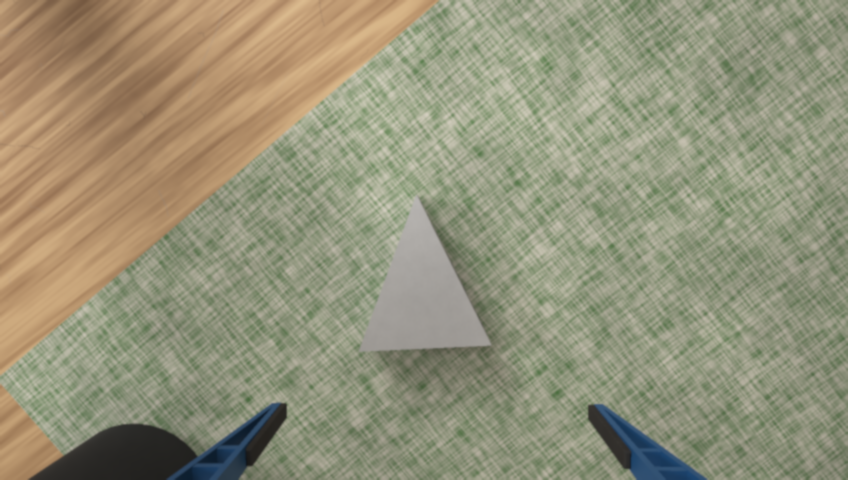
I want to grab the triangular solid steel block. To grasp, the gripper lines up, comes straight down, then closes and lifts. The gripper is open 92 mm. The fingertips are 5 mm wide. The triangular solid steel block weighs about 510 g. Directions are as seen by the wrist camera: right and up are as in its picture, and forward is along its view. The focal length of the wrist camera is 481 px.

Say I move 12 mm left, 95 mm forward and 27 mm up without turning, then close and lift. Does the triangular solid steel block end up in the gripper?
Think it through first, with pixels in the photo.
Open fingertips: (317, 290) and (499, 290)
Their height above the table: 13 mm
Way in: clear.
The fingers overlap it by 15 mm from their tips.
Width at the pads: 41 mm
Once gripped, the pads press on it about 25° from head-on.
Weight: about 510 g
Center of mass: (422, 292), 1 mm horizontally from the middle of where it's gripped
The pads can hold that.
Answer: Yes.

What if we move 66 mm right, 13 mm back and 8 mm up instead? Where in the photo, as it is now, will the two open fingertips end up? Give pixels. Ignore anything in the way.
(510, 398) and (844, 399)

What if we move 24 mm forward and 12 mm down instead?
(306, 419) and (564, 420)

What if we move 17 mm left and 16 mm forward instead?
(249, 393) and (520, 395)

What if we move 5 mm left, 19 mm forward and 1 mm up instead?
(288, 388) and (554, 389)

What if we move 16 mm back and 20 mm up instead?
(270, 358) and (607, 358)

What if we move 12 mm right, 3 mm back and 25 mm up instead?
(323, 330) and (629, 330)

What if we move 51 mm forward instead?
(322, 366) and (545, 367)
